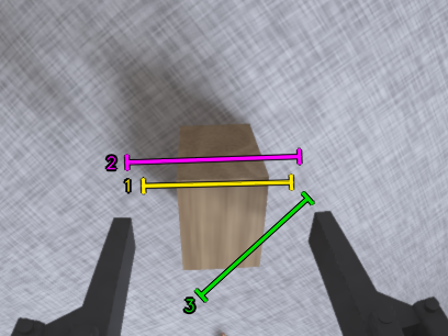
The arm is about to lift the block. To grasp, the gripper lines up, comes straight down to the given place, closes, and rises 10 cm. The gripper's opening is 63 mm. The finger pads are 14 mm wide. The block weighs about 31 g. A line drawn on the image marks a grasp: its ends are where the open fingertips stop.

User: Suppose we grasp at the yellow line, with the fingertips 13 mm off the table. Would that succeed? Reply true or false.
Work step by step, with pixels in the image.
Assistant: Open fingertips: (143, 185) and (291, 182)
Way in: clear.
The fingers overlap it by 29 mm from their tips.
Width at the pads: 29 mm
Once gripped, the pads press on it head-on.
Weight: about 31 g
Center of mass: (218, 194), 1 mm horizontally from the middle of where it's gripped
The pads can hold that.
Answer: true
